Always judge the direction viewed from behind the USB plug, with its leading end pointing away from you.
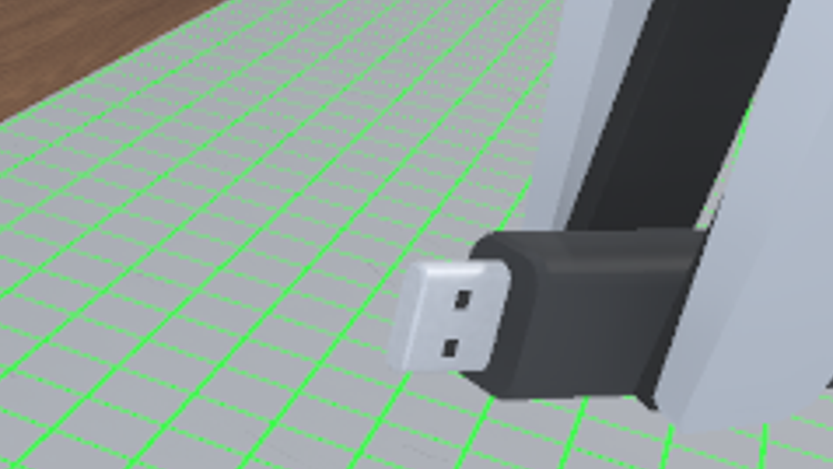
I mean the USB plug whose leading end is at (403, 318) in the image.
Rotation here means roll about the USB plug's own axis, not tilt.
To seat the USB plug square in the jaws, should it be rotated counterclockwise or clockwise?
Counterclockwise
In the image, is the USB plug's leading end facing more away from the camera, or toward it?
Toward
